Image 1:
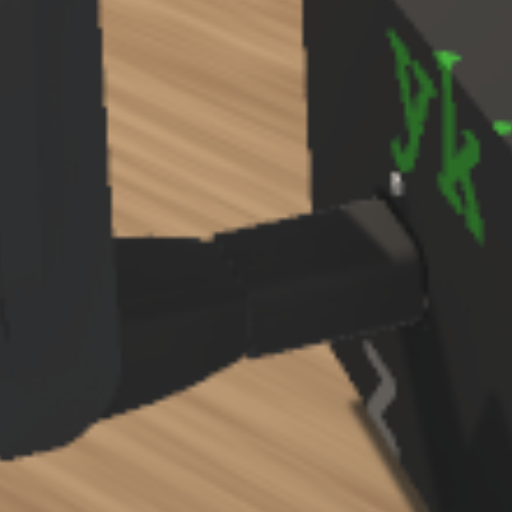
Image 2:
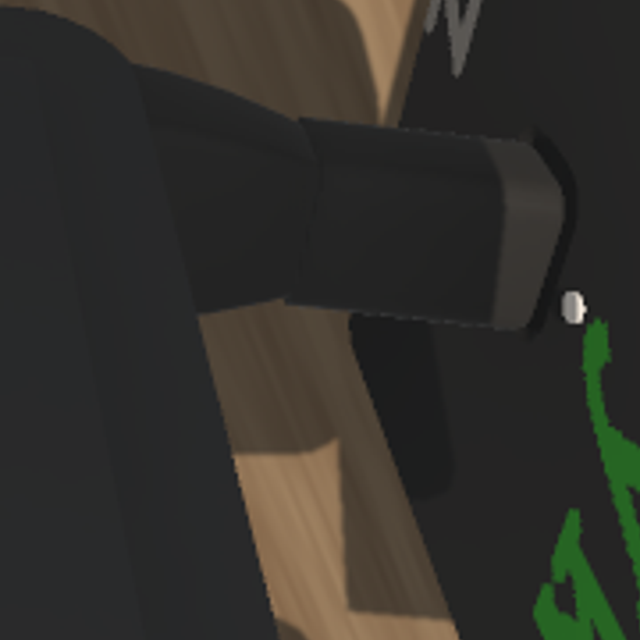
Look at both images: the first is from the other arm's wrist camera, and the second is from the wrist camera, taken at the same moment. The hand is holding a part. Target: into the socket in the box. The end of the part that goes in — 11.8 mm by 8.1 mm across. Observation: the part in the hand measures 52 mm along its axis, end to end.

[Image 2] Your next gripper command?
It's lined up and straight, so guide it straight in.
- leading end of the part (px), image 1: (400, 258)
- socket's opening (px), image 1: (400, 255)
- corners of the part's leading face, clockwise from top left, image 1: (378, 192), (421, 256), (423, 326), (380, 260)
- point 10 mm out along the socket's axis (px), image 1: (299, 279)
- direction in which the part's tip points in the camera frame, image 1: [0.96, -0.19, 0.21]
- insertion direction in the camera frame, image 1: [0.96, -0.19, 0.22]
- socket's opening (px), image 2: (529, 232)
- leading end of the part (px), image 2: (525, 235)
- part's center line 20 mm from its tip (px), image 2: (243, 203)
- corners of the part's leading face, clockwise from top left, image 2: (525, 136), (570, 200), (524, 339), (484, 266)
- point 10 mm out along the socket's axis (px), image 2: (388, 217)
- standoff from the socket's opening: 0 mm
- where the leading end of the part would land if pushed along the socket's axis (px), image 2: (527, 236)
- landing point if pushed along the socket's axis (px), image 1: (402, 258)
